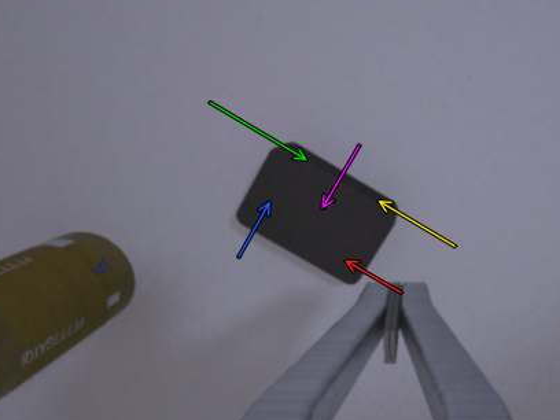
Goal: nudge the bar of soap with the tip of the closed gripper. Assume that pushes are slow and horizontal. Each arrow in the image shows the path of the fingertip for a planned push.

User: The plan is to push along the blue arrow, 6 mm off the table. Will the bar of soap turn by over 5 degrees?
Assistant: Yes.
